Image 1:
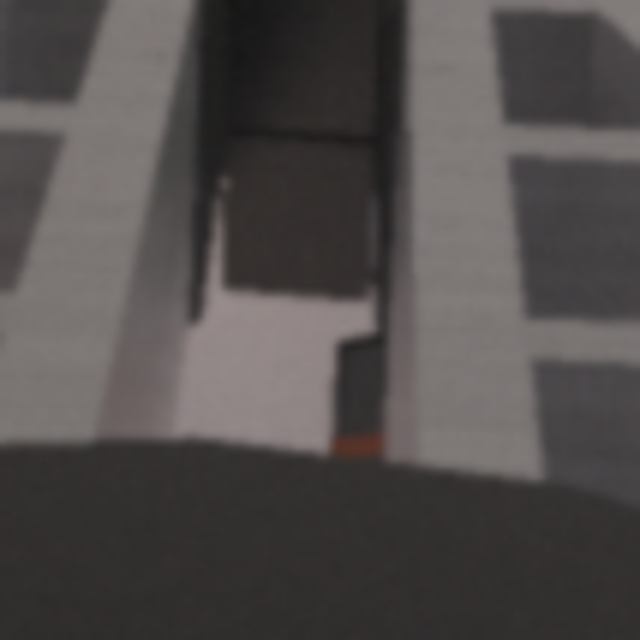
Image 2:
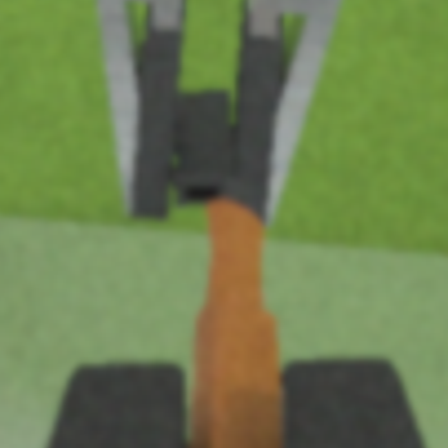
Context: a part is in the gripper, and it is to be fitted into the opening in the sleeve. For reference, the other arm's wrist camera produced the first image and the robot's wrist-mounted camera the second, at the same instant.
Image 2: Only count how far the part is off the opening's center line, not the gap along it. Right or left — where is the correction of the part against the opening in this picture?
Left
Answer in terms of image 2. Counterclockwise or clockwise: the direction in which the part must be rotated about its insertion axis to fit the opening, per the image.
counterclockwise
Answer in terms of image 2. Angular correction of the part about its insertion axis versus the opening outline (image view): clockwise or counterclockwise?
counterclockwise
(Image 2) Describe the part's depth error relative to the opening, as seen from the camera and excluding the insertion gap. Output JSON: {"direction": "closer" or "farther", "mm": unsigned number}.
{"direction": "closer", "mm": 2.0}
